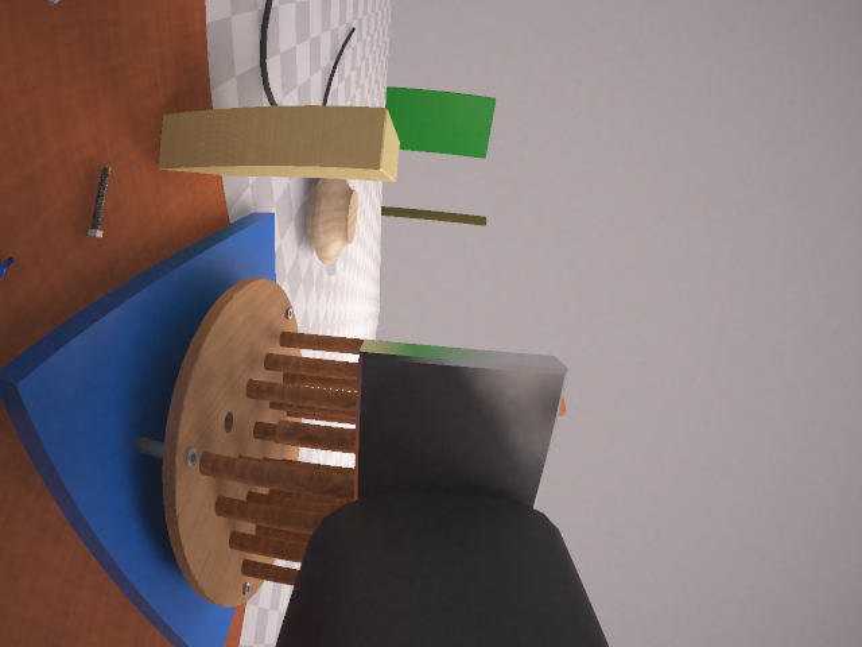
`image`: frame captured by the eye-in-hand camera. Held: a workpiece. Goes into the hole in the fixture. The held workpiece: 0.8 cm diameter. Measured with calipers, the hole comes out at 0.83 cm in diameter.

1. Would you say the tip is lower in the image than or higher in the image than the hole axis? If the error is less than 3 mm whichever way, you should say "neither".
neither

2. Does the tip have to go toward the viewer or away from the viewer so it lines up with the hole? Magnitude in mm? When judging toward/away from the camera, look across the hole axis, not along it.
0.0 mm
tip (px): (278,430)
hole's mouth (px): (228,422)
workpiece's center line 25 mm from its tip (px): (345,439)
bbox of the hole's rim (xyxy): [224, 411, 233, 433]
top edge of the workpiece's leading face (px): (280,419)
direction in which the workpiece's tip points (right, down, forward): [-1.00, -0.09, -0.04]
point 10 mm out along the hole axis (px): (252,426)
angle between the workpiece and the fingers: 90°
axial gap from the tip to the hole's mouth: 20.3 mm
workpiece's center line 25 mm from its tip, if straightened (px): (345,439)
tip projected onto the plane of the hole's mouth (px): (228,422)
